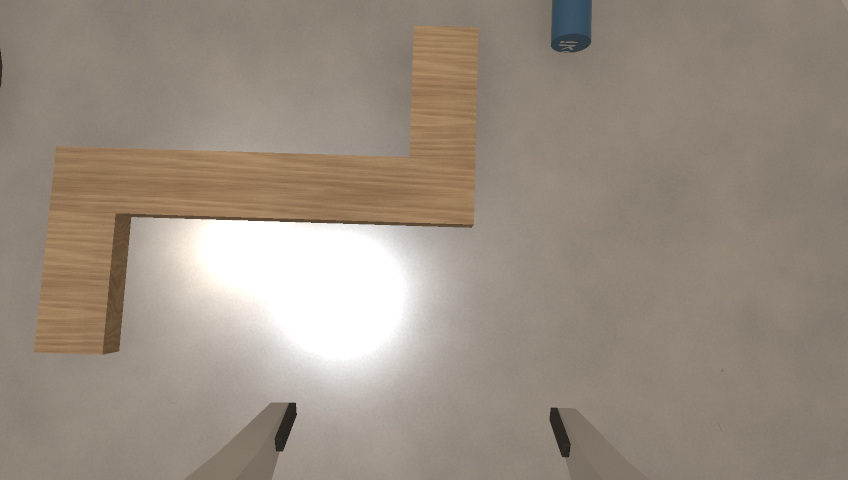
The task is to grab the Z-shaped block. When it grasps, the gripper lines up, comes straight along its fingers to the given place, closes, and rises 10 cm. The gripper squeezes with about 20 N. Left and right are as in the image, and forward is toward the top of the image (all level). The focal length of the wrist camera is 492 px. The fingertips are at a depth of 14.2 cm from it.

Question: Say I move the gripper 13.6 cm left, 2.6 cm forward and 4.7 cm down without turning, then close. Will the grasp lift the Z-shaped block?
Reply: Yes
